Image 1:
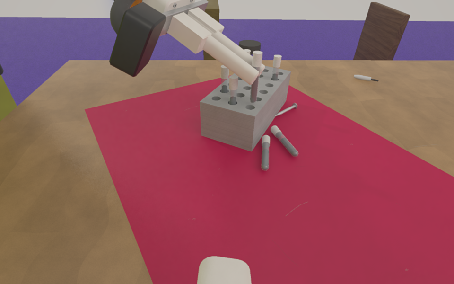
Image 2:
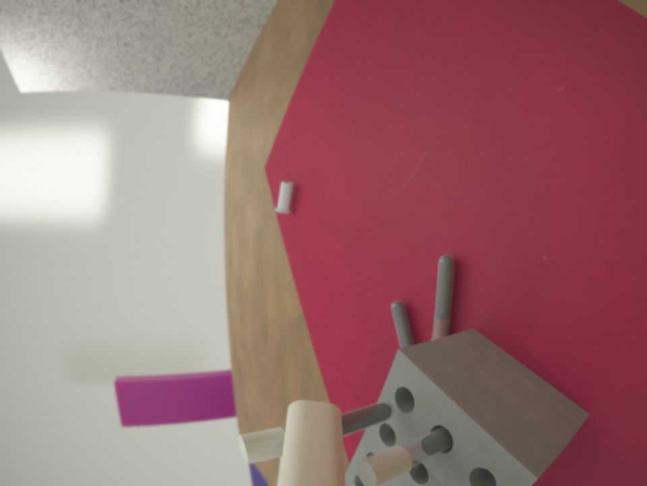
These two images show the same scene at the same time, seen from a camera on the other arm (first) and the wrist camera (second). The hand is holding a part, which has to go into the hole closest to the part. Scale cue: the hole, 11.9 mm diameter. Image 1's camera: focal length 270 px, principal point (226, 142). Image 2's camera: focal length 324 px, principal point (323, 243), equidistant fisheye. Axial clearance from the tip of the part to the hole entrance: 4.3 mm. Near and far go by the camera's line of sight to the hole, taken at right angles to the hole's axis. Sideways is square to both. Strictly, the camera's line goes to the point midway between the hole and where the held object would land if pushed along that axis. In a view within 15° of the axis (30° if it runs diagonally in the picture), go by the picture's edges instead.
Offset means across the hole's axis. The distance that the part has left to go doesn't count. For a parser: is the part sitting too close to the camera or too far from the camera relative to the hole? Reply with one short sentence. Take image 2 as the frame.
It is too far from the camera.
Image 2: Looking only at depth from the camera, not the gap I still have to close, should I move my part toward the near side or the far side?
Toward the near side.
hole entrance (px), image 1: (250, 107)
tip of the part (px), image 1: (252, 102)
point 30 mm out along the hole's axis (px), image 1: (252, 84)
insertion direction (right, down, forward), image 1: [-0.02, 0.80, 0.60]
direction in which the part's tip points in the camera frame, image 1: [-0.03, 0.81, 0.59]
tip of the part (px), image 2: (391, 408)
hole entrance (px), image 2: (404, 400)
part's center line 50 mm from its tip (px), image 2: (274, 443)
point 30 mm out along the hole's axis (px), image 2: (341, 420)
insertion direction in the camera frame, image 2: [0.88, 0.01, 0.48]
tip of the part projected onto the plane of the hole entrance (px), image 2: (399, 405)
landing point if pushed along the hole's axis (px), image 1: (252, 105)
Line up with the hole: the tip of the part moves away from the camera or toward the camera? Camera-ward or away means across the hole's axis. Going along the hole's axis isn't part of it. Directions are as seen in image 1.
toward
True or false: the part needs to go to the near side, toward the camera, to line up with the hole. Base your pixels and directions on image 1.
True
